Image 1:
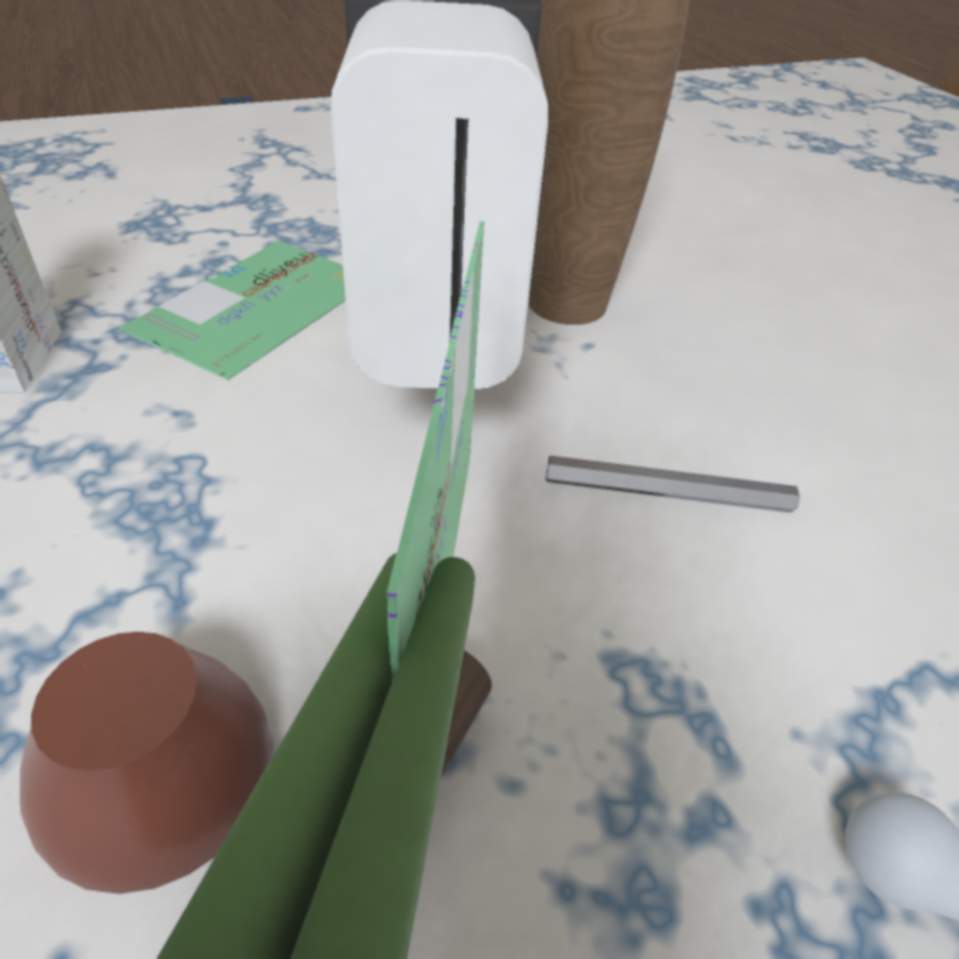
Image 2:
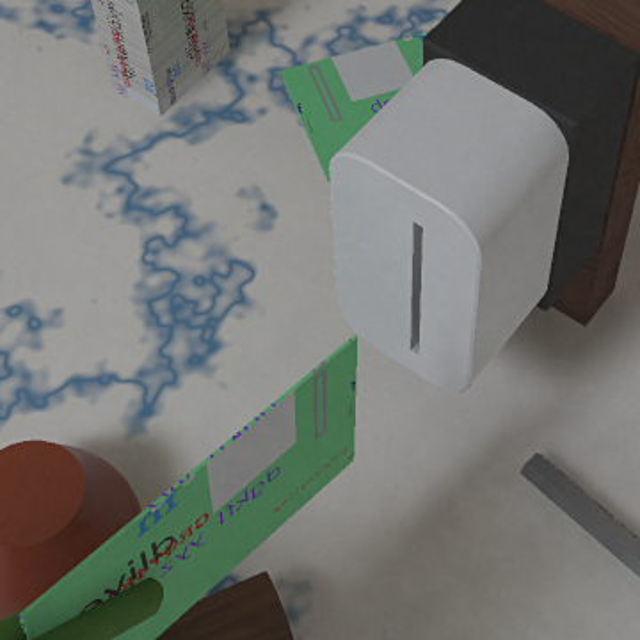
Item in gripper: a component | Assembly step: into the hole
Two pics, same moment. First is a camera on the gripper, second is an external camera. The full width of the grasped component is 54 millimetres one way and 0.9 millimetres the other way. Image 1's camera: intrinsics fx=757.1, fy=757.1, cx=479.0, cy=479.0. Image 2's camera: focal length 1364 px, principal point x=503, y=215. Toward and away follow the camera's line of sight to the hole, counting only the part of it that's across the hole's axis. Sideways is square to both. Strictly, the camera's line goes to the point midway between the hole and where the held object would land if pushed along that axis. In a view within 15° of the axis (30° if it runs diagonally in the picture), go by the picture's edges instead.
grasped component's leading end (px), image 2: x=355, y=401
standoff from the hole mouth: 28.0 mm
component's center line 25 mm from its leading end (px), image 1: x=459, y=428
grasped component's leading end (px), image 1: x=474, y=353
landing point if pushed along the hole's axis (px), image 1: x=472, y=281
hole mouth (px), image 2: x=415, y=293
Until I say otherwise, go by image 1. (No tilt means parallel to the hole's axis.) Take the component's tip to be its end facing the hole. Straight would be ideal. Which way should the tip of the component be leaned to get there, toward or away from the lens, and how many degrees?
Toward the lens, 4°
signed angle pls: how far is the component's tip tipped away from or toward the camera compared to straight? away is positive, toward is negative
+4°
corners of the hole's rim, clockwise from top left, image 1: x=455, y=118, x=468, y=118, x=459, y=357, x=448, y=357
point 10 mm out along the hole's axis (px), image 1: x=457, y=275
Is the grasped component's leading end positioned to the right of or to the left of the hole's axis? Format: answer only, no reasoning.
right
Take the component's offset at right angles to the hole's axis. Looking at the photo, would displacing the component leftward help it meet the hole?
Yes
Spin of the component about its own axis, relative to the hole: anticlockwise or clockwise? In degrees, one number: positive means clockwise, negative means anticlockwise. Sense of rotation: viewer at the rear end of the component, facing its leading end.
0
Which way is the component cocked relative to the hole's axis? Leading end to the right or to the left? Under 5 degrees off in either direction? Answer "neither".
right
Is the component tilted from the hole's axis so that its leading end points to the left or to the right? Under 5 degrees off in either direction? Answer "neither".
right
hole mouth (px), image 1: x=457, y=252
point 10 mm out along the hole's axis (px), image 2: x=390, y=322
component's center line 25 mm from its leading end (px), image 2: x=274, y=471
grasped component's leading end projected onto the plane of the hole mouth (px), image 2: x=427, y=317
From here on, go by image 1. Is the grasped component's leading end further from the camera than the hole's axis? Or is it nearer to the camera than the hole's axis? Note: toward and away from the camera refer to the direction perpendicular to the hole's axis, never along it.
further
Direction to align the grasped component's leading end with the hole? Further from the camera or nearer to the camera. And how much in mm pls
nearer, 7.3 mm
